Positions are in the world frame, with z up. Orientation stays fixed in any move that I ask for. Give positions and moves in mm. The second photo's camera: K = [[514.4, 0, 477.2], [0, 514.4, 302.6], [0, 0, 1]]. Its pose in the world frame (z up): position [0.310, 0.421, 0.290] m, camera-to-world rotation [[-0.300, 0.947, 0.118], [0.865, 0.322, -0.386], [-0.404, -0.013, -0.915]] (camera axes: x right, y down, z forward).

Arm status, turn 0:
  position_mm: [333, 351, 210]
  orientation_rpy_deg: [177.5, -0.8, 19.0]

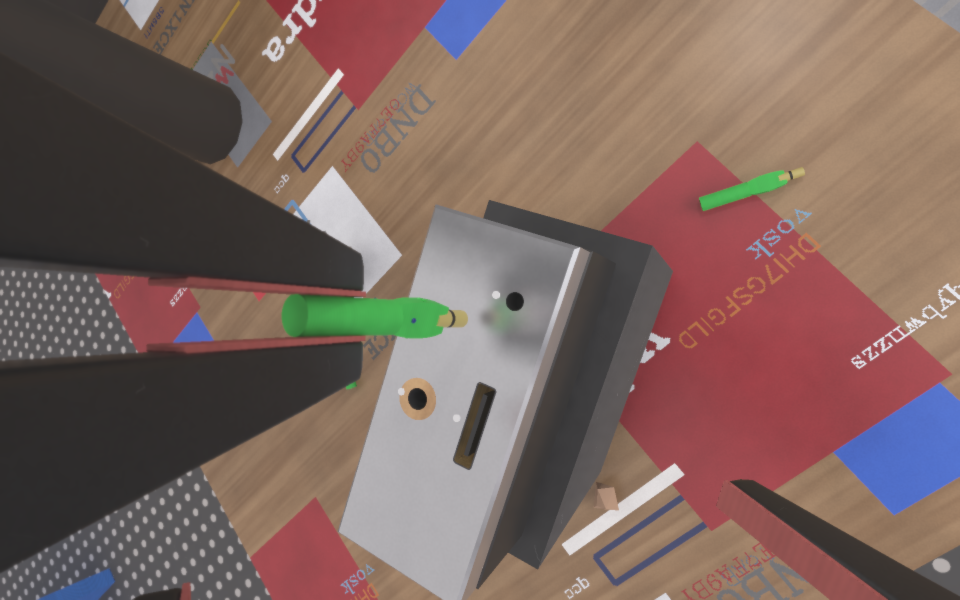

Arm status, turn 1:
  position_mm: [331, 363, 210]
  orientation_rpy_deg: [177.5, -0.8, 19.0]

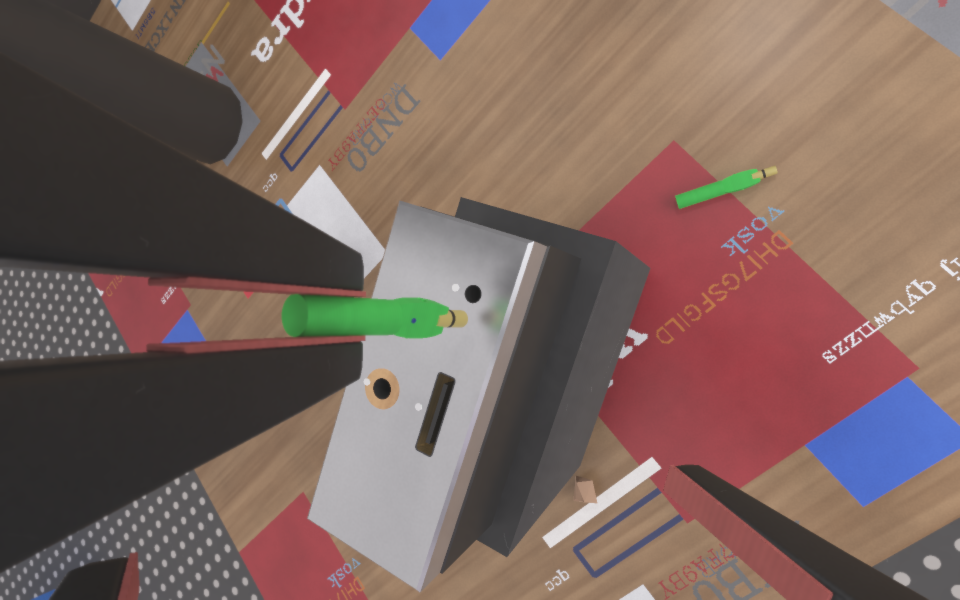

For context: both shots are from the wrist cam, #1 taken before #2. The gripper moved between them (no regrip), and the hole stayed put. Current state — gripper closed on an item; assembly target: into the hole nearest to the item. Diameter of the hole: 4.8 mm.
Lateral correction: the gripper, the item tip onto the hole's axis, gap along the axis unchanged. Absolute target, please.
[325, 360, 210]

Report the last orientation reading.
[177.5, -0.8, 19.0]
